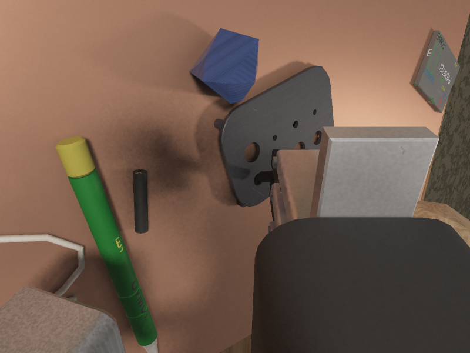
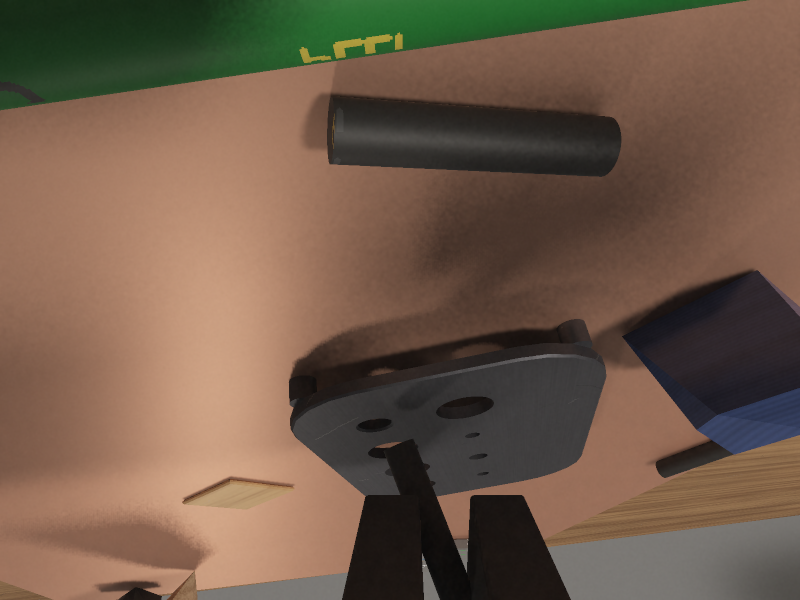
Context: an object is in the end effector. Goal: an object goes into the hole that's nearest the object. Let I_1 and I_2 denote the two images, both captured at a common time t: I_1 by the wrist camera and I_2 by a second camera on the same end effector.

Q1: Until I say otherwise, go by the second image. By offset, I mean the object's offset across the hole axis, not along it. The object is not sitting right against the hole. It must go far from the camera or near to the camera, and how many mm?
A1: Far from the camera, by 2 mm.
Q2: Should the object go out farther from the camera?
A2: Yes
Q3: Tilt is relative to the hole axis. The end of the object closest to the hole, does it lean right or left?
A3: It leans left.
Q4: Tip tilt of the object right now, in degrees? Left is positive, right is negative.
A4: +14°
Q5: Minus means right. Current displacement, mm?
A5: -4 mm
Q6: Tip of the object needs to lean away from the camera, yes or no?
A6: Yes
